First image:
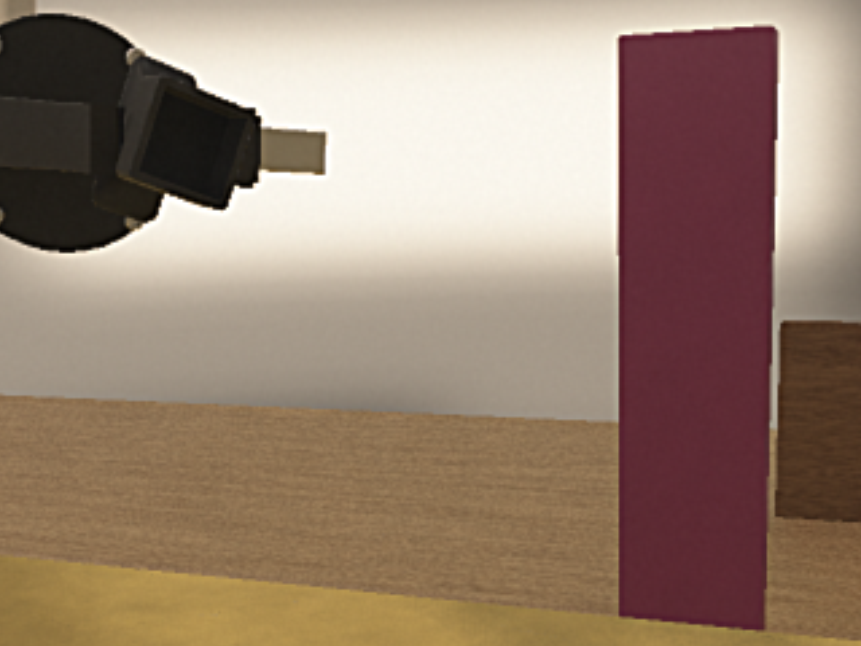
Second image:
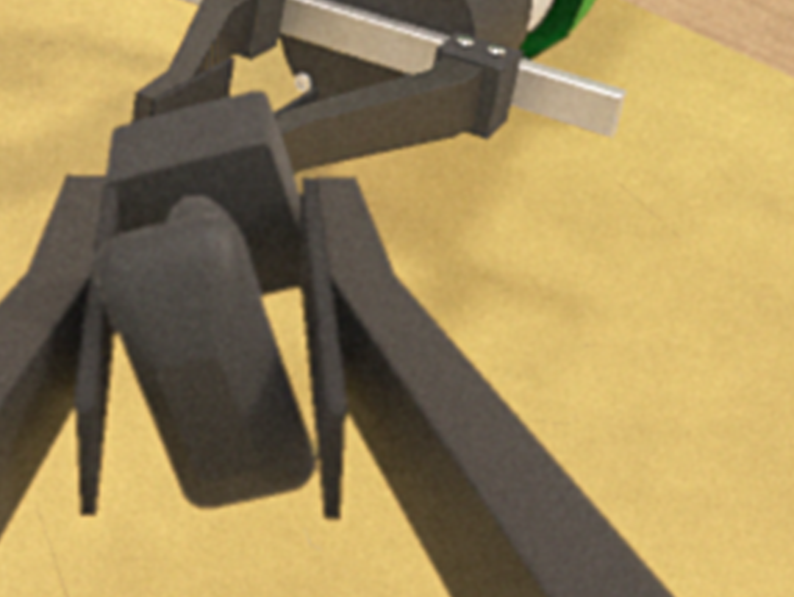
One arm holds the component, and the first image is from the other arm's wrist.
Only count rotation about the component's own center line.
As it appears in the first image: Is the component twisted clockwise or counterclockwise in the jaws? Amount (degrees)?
Clockwise, 17 degrees

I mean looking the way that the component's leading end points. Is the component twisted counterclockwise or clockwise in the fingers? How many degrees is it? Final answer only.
Counterclockwise, 17 degrees
